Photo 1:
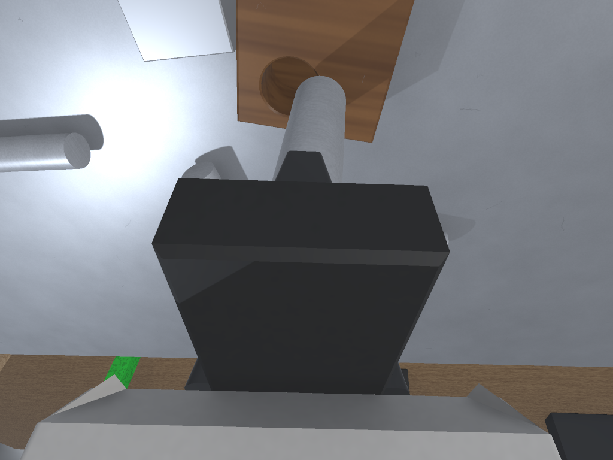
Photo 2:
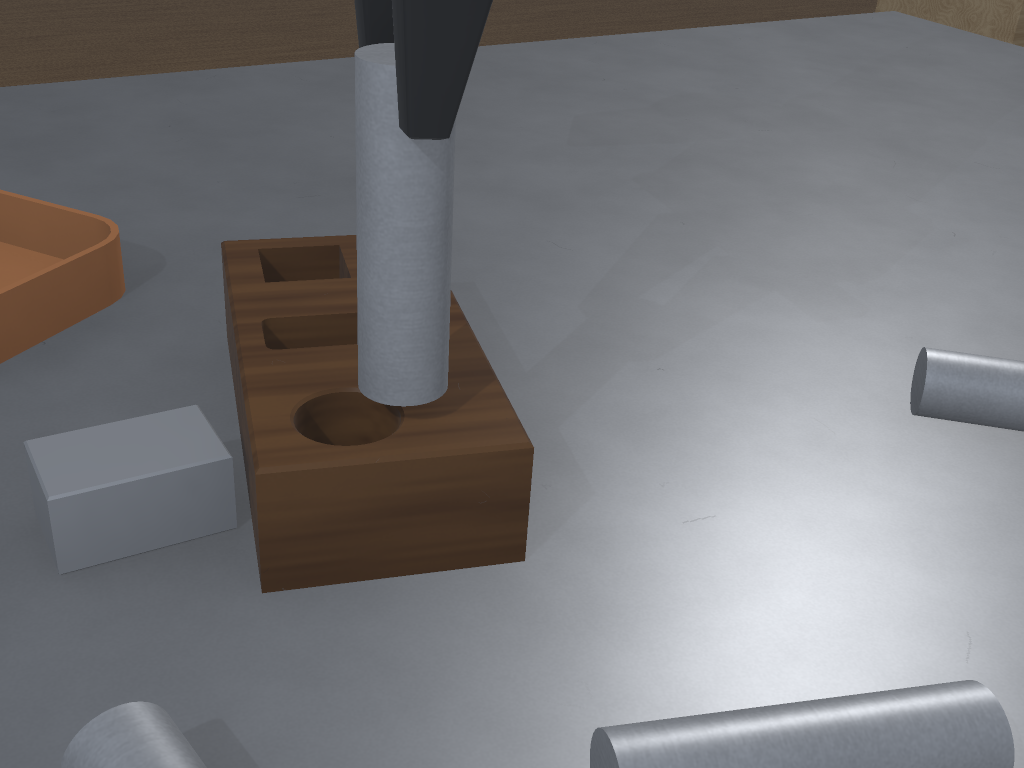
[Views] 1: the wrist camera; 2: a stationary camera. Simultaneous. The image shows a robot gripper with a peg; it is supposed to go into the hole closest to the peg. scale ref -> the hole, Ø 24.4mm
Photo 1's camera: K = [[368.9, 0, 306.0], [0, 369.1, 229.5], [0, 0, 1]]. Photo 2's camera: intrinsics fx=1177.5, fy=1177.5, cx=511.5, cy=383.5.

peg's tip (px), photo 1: (320, 101)
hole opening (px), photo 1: (290, 89)
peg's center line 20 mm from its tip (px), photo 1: (316, 127)
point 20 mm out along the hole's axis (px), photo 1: (283, 113)
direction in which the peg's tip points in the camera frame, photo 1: [0.10, -0.70, 0.71]
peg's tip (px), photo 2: (403, 384)
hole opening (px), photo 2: (347, 415)
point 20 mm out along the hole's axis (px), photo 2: (346, 337)
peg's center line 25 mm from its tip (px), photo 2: (404, 283)
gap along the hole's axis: 0.0069 m
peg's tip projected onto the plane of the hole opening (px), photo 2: (402, 410)
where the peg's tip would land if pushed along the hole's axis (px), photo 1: (321, 93)
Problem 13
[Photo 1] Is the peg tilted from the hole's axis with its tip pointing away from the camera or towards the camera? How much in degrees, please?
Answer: 1° away
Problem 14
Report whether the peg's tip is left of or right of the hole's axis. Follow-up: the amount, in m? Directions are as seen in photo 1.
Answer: 0.0127 m right
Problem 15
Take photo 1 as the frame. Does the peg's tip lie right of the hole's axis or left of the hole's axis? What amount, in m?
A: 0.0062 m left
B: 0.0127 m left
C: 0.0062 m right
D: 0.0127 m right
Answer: D
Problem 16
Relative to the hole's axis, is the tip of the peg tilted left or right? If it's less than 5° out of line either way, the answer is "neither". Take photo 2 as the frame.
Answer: neither
